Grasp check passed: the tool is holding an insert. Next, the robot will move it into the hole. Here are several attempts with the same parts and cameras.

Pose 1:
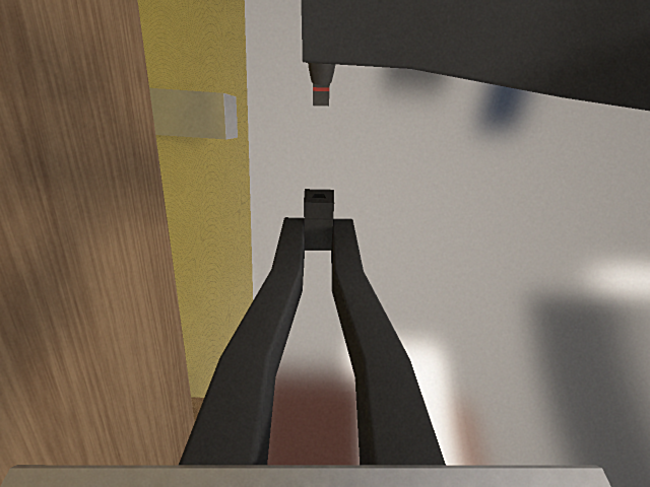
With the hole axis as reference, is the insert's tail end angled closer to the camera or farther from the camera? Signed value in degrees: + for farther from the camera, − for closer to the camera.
0
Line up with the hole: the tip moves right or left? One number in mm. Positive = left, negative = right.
0
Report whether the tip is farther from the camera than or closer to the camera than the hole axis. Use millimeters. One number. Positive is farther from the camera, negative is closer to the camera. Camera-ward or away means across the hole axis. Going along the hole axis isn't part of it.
0
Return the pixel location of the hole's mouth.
(319, 195)
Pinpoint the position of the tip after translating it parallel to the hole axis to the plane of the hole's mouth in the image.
(319, 195)

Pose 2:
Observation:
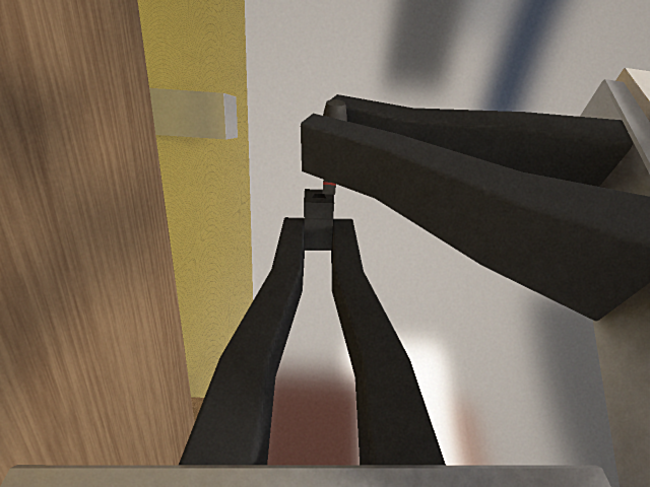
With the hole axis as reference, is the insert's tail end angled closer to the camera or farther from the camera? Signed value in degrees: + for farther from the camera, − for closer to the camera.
2
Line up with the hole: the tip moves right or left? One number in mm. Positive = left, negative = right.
3
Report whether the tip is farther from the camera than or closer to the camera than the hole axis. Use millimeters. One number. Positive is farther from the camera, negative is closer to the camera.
0
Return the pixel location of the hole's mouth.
(319, 195)
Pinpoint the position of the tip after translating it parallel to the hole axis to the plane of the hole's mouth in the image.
(328, 196)

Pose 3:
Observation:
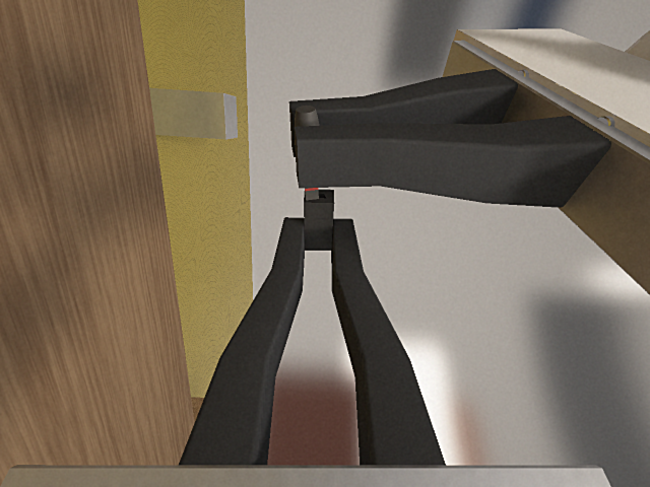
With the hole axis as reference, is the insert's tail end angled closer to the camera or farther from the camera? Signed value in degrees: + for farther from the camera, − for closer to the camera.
1
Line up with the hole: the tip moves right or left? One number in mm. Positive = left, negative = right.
-2
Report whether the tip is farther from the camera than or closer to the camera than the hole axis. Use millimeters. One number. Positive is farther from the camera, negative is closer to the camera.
-2
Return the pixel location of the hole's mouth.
(319, 195)
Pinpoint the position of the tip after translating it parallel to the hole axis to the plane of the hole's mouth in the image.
(312, 199)

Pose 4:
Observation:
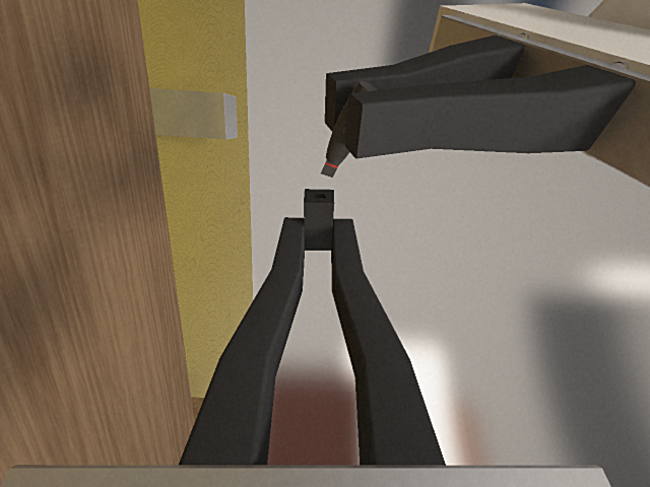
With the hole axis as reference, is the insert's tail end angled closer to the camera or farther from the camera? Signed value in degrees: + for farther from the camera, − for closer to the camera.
-1
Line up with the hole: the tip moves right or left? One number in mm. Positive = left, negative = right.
2
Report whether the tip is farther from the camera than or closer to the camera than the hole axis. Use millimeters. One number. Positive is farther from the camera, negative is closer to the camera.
1
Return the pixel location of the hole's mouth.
(319, 195)
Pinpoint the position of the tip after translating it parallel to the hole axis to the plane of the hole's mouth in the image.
(325, 193)

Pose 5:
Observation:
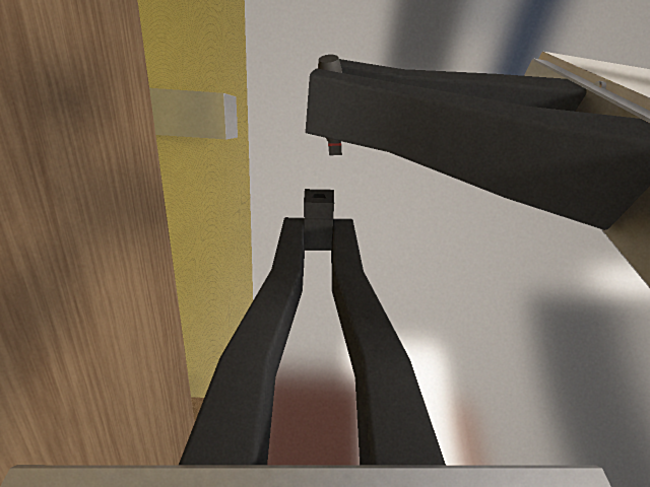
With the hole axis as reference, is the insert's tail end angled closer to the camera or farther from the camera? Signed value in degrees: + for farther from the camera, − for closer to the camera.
-6
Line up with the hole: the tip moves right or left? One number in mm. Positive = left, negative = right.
5
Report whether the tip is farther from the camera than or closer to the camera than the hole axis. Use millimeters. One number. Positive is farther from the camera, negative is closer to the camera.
8
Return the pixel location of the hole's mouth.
(319, 195)
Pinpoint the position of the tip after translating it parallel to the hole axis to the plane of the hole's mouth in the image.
(334, 182)

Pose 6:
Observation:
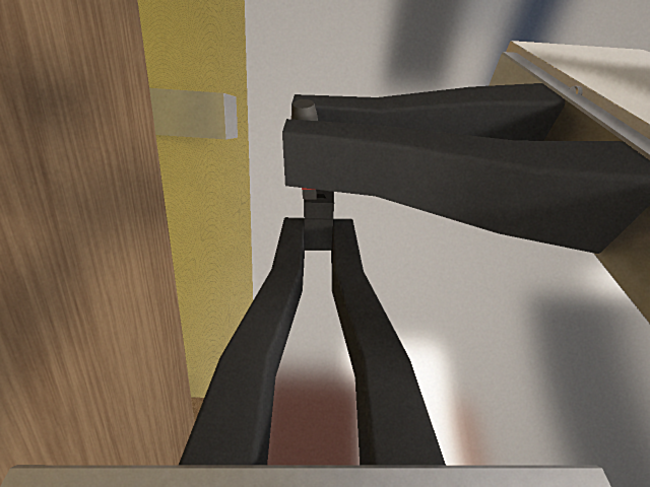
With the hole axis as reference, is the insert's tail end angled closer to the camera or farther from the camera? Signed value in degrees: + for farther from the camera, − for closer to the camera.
-2
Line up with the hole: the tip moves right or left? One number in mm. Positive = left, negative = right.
-3
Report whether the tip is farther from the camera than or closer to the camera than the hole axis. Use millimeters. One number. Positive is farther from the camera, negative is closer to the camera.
-7
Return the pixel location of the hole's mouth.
(319, 195)
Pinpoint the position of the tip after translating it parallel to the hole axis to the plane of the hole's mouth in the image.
(309, 208)

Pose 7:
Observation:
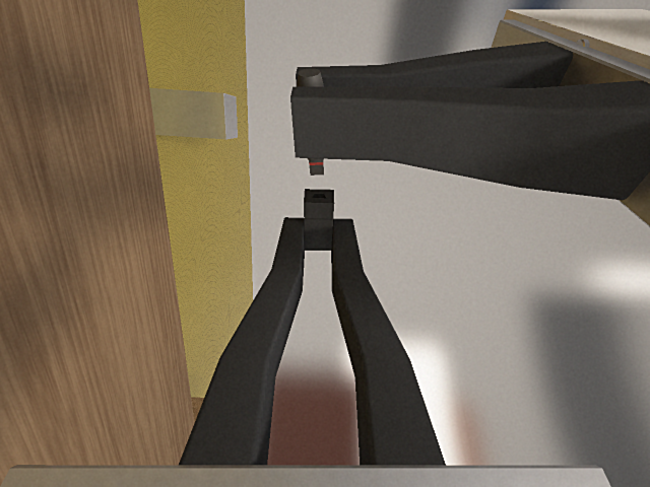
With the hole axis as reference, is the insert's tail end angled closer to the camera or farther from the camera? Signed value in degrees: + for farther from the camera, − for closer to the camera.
-4
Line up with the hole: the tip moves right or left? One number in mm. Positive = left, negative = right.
-1
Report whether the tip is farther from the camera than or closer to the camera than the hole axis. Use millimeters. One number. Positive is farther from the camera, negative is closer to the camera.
-3
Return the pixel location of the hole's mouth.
(319, 195)
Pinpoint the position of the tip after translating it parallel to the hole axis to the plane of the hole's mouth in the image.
(316, 200)

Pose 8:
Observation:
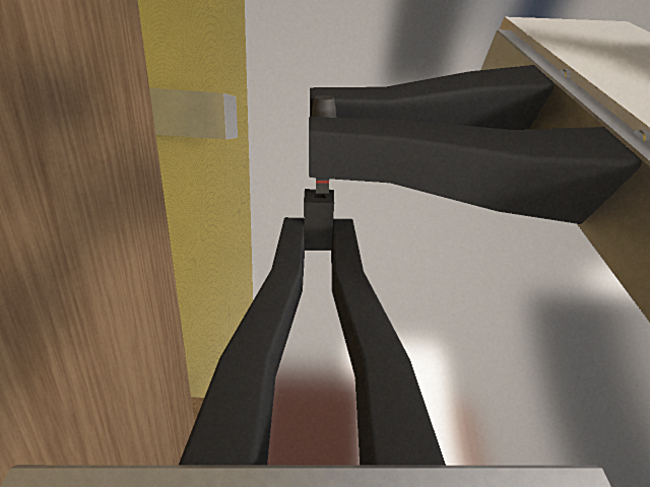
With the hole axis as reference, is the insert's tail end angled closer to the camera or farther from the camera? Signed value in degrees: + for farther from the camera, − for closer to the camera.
7
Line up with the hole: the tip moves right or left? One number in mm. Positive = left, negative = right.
1
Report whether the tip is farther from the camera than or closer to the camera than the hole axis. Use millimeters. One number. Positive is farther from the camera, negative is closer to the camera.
-1
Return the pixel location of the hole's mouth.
(319, 195)
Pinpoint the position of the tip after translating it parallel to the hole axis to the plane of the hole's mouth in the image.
(322, 197)
